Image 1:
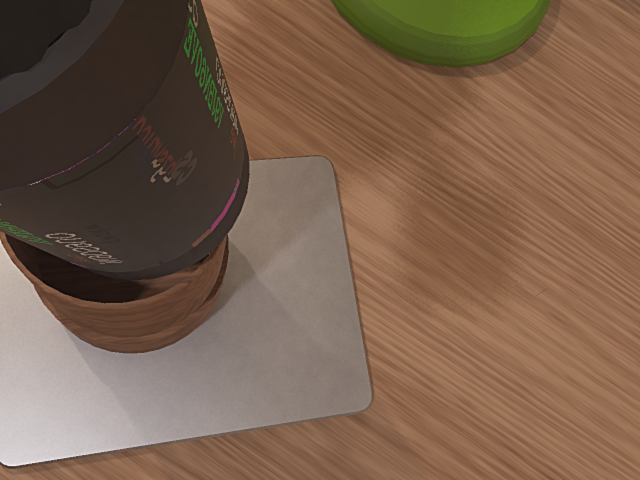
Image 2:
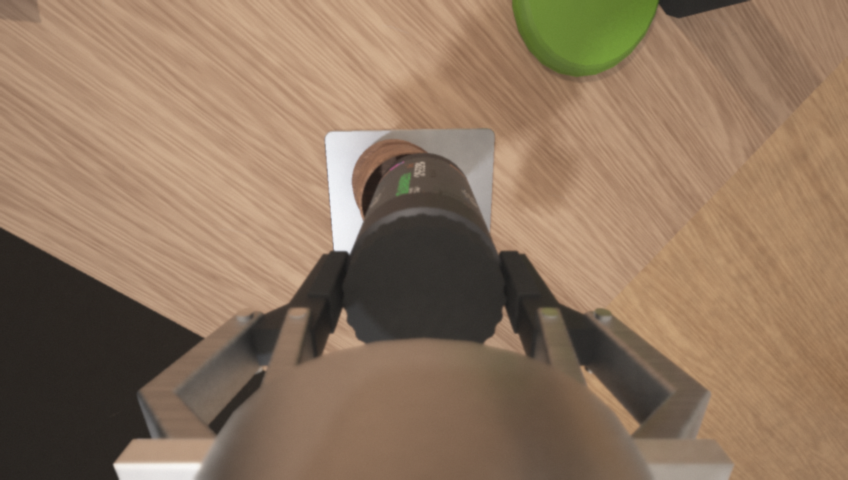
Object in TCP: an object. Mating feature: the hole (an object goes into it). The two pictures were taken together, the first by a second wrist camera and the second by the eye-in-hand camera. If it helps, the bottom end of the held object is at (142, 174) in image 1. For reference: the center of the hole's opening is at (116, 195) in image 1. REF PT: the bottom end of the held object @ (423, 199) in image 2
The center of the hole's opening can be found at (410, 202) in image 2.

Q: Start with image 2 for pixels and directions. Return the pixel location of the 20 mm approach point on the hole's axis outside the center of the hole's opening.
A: (415, 210)

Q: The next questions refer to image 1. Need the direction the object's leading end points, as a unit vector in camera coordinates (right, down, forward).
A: [0.00, 0.20, 0.98]

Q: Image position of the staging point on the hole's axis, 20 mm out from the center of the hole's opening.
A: (109, 167)

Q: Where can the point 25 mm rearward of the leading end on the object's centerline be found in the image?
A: (115, 143)

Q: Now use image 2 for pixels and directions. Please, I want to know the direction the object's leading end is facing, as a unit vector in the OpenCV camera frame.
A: [0.00, -0.38, 0.92]

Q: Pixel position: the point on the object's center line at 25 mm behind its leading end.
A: (423, 212)

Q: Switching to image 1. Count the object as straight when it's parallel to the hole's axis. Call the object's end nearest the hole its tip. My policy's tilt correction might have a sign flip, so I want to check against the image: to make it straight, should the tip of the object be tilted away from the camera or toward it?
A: The tip should be tilted toward the camera.

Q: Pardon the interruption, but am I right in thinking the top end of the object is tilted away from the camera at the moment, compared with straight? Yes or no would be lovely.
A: No

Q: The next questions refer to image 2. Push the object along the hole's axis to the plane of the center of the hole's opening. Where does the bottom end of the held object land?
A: (421, 197)

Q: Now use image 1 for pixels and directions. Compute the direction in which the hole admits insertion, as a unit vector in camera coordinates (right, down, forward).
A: [-0.19, 0.29, 0.94]

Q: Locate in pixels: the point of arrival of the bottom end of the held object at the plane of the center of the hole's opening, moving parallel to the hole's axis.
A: (144, 183)

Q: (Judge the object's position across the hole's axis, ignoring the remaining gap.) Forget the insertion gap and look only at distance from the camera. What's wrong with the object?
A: Too far from the camera.

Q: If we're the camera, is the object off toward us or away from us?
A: away from us

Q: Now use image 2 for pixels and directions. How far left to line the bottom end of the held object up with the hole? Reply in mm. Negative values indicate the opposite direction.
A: +7.6

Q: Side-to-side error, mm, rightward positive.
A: 7.6 mm
